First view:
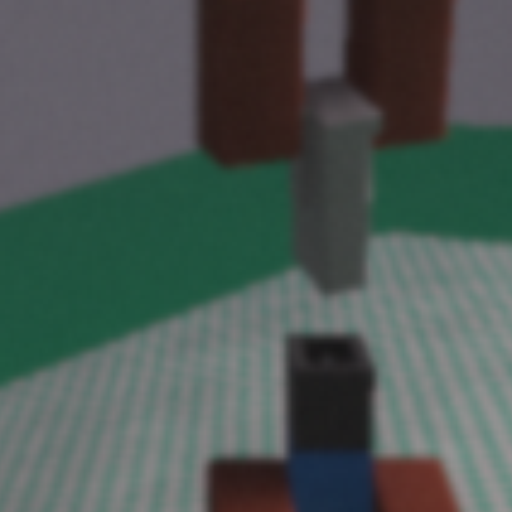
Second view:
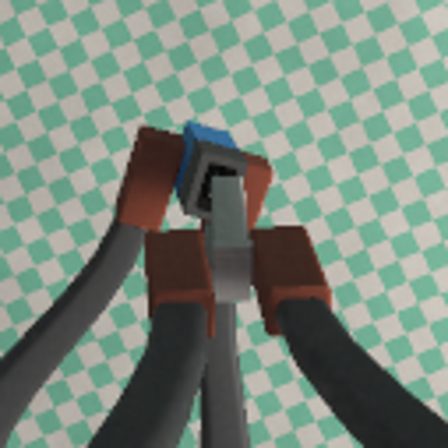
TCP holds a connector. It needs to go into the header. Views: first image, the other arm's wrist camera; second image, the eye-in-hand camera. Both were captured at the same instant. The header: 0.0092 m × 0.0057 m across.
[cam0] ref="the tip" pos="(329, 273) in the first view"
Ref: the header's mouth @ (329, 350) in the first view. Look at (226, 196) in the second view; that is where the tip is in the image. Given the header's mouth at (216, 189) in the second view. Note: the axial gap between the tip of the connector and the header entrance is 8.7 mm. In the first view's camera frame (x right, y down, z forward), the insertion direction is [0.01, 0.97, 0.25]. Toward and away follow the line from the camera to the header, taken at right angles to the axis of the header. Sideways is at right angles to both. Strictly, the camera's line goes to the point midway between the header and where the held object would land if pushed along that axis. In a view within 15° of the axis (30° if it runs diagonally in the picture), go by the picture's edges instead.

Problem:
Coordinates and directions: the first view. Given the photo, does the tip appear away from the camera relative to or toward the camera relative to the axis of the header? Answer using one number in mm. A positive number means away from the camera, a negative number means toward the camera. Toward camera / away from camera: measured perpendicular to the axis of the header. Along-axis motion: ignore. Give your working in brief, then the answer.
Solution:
The first view: tip at (329, 273), header at (329, 350)
The second view: tip at (226, 196), header at (216, 189)
Let g be the gap along the axis, d the offset away from the first view's camera, and s the offset to the right in the first view
s ≈ -0.1 mm
In the first view it looks 8.7 mm out along the axis: 0.94 g + 0.33 d = 8.7
In the second view it looks 1.0 mm across the axis (right is positive): 0.76 d + 0.65 s = 1.0
Solving: g = 8.8 mm, d = 1.4 mm
=> 1.4
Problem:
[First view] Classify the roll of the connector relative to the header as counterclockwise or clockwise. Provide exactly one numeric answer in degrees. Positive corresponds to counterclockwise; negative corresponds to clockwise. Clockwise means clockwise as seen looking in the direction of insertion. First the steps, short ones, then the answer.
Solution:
Across its tip, its midline runs from (306, 278) to (351, 268)
Matched to the header, that would run from (305, 274) to (354, 272)
So it's rolled about 18° counterclockwise
=> 18
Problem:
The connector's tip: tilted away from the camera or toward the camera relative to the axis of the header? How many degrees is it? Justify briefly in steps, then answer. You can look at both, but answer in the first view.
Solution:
If it were straight, the connector would be seen about 74° from end-on
It's seen about 57° from end-on
Its tail end leans 74 - 57 = 17° toward the camera, so its tip points away from the camera
=> away, 17°
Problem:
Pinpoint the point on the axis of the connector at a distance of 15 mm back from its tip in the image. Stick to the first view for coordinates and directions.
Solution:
(331, 156)
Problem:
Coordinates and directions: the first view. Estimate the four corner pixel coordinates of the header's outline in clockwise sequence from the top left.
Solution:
(300, 337), (349, 336), (359, 363), (307, 364)
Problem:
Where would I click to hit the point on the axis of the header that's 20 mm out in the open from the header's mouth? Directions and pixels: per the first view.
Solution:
(332, 177)
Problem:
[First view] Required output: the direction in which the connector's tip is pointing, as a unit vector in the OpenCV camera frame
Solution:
[0.05, 0.85, 0.52]
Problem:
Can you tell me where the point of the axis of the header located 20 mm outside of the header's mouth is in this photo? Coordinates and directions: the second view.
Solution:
(235, 226)
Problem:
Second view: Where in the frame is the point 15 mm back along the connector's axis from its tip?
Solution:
(230, 248)
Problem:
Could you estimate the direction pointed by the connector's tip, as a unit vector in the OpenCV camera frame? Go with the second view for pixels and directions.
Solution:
[0.07, -0.43, 0.90]
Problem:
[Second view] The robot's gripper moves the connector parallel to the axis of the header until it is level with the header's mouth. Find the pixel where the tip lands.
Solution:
(218, 182)
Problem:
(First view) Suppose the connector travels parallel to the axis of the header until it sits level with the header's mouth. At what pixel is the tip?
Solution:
(328, 346)
